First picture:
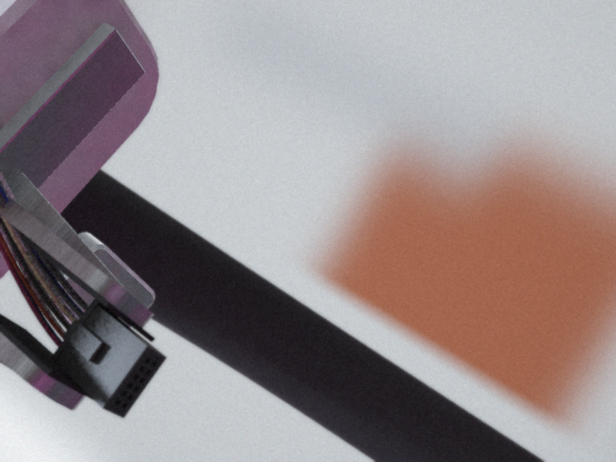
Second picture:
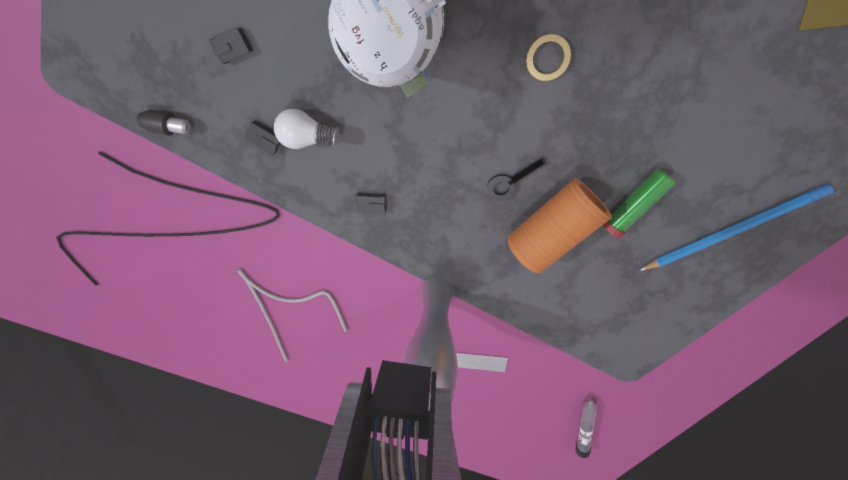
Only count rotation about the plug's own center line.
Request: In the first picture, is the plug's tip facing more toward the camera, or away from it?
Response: Toward
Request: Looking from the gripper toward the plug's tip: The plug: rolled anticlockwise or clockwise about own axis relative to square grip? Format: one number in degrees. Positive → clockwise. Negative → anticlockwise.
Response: 5
